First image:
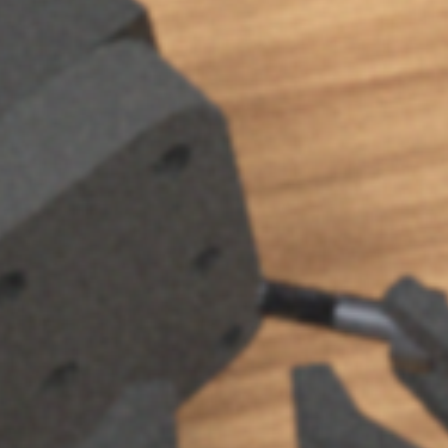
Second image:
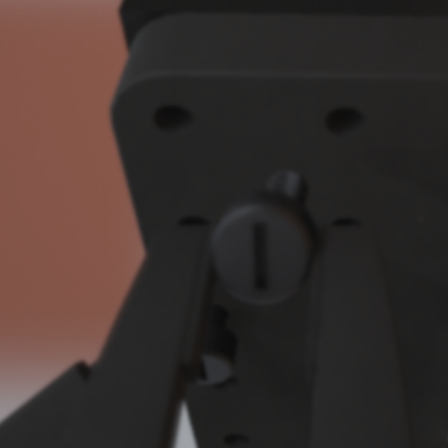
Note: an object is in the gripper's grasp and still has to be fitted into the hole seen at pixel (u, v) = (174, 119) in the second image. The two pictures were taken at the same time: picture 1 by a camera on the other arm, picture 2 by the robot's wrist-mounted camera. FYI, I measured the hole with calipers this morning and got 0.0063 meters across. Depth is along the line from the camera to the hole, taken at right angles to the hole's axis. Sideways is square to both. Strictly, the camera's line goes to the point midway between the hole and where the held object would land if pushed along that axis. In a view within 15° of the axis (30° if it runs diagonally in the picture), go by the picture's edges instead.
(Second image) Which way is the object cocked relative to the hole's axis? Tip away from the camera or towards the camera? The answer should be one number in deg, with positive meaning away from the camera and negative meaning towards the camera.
32
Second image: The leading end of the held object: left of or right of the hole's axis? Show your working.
Tip at (287, 190), hole at (174, 119)
Gap along the axis ≈ 13.8 mm
Pushed straight in, it lands at (295, 119)
Its miss has a component of 119.6 px right
Scale that way ≈ 6.69 px/mm
Offset = 119.6 / 6.69 = 17.9 mm
Answer: right
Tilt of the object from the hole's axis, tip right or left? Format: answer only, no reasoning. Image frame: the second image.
right
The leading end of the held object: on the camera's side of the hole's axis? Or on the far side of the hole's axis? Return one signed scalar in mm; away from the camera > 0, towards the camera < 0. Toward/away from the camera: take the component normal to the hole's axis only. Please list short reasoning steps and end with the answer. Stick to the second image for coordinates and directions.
The second image: tip at (287, 190), hole at (174, 119)
The first image: tip at (263, 297), hole at (172, 163)
Let g be the gap along the axis, d the offset away from the second image's camera, and s the offset to the right in the second image
s ≈ 17.9 mm
In the second image it looks 5.7 mm out along the axis: 0.73 g + 0.69 d - 0.06 s = 5.7
In the first image it looks 21.2 mm out along the axis: 0.85 g - 0.26 d + 0.46 s = 21.2
Solving: g = 13.8 mm, d = -4.8 mm
Answer: -4.8
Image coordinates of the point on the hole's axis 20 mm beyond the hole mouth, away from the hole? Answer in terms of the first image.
(276, 261)
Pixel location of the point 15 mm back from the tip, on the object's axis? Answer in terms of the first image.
(371, 318)
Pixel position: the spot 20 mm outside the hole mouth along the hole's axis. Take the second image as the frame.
(144, 226)
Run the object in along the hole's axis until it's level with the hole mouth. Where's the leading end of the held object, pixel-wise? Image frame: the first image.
(198, 234)
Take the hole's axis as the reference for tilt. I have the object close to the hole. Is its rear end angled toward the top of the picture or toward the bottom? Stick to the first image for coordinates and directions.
Top
